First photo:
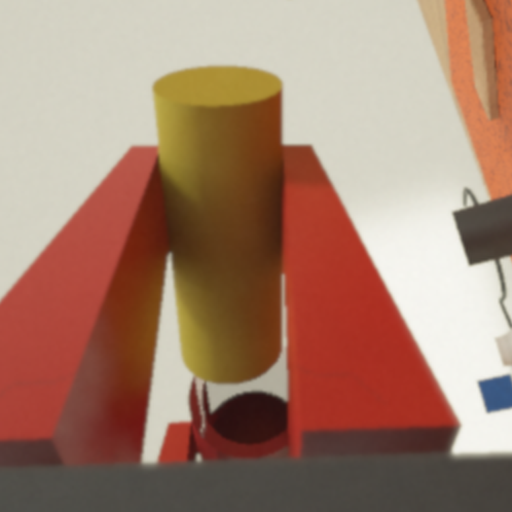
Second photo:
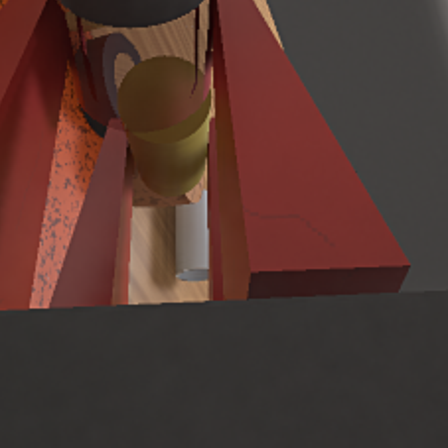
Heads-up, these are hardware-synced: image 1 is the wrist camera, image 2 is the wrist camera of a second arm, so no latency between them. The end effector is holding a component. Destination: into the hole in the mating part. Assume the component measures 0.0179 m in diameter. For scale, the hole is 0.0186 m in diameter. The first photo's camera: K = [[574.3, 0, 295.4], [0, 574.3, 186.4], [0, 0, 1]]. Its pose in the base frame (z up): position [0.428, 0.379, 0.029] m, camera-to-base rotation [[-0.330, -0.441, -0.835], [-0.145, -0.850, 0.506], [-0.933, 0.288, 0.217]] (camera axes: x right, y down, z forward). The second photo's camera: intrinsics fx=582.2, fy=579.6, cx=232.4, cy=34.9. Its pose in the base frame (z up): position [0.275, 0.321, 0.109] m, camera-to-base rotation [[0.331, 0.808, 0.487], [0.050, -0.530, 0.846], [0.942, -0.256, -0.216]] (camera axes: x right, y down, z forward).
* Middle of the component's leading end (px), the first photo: (232,345)
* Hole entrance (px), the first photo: (251,393)
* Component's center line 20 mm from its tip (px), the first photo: (227,252)
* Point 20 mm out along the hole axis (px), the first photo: (248,337)
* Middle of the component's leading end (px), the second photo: (164,98)
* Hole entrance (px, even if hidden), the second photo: (143,76)
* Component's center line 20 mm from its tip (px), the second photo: (168,130)
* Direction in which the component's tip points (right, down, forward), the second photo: [0.06, -0.45, -0.89]
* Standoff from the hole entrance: 10.9 mm
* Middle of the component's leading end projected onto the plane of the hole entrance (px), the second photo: (162,60)
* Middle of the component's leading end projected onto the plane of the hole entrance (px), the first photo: (234,374)
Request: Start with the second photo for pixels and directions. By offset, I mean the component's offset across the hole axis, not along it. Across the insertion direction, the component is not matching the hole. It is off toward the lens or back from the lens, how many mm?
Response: Back from the lens, 3.5 mm.
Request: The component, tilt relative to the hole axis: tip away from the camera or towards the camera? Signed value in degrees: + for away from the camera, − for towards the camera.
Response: -17.3
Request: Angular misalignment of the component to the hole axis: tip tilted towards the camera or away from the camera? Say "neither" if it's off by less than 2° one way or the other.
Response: Towards
